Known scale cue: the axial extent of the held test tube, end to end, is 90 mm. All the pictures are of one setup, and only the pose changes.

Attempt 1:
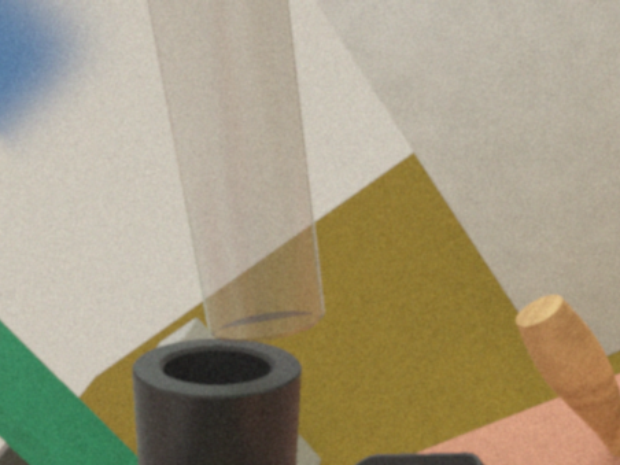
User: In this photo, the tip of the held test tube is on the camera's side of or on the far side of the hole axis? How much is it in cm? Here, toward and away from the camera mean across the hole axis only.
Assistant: Camera's side, 0.9 cm

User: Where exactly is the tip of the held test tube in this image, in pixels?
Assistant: [266, 325]

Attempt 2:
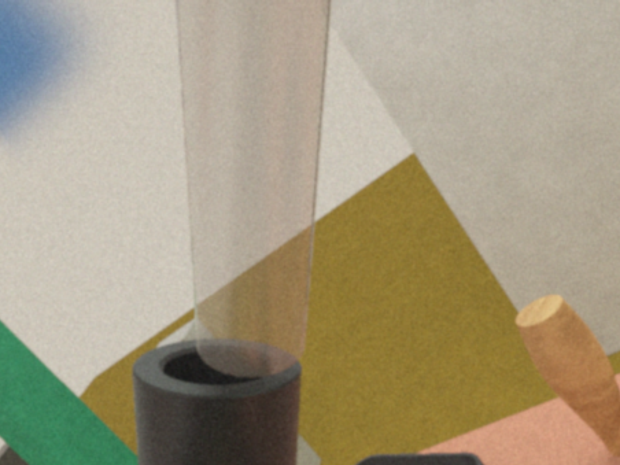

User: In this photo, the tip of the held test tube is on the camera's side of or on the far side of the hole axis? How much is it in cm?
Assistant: Camera's side, 0.1 cm

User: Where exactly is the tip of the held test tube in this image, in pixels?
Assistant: [250, 346]

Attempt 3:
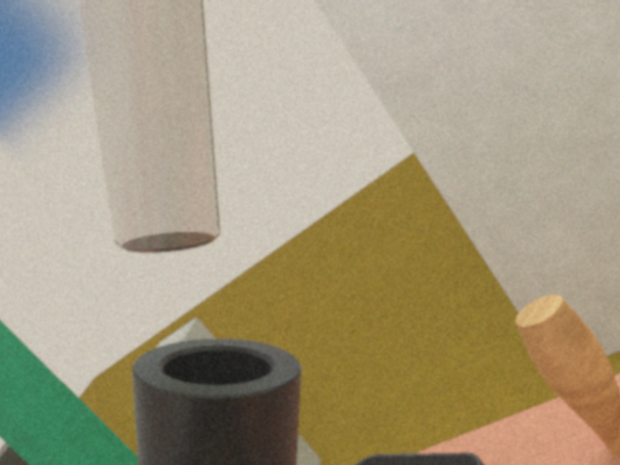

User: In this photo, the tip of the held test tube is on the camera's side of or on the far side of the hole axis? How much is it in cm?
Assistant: Far side, 0.9 cm

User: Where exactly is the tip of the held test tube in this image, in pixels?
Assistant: [168, 241]

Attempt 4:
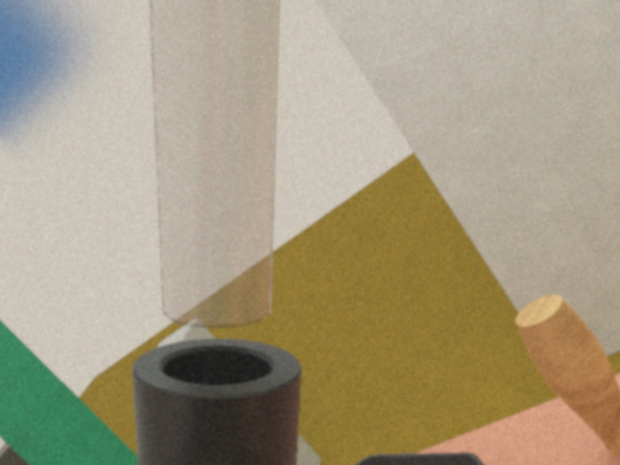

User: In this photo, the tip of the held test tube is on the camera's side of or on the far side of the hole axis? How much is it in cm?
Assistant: 0.0 cm

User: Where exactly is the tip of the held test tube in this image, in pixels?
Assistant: [216, 314]

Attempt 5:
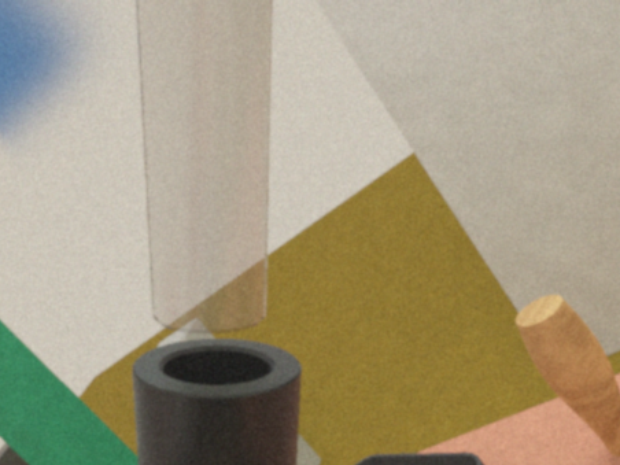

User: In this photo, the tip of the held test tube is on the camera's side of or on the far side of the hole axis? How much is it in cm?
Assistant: Camera's side, 0.5 cm

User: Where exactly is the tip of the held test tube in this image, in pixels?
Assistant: [209, 318]

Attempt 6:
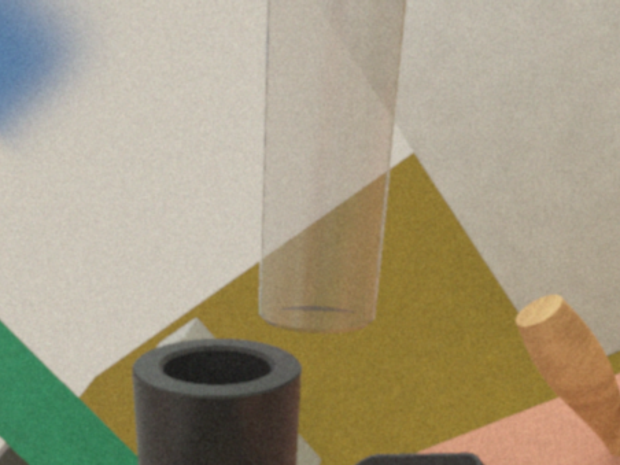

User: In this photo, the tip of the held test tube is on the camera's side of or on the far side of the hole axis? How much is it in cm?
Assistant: Camera's side, 0.5 cm

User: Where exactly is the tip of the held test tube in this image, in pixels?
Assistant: [316, 318]

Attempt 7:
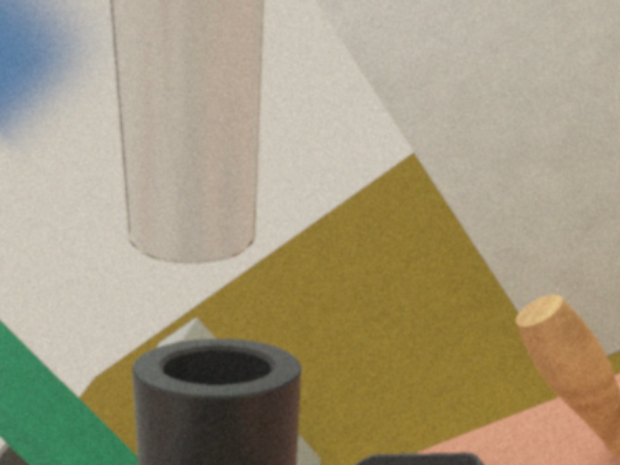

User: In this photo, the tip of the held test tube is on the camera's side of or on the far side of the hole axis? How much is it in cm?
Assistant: Camera's side, 1.1 cm

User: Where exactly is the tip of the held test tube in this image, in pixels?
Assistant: [192, 241]
